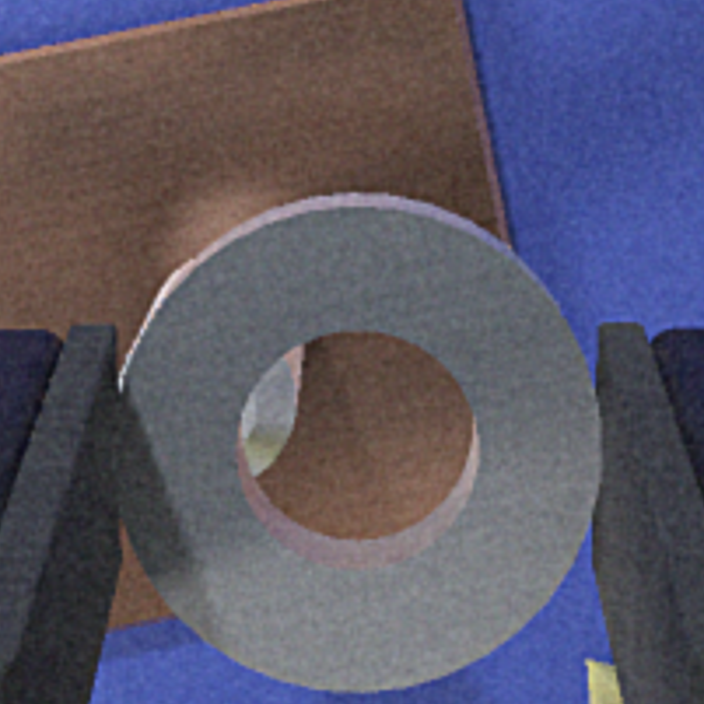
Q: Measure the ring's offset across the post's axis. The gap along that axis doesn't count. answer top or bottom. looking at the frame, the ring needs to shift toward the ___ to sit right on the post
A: bottom
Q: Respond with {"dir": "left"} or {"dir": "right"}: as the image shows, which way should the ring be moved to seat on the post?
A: {"dir": "left"}
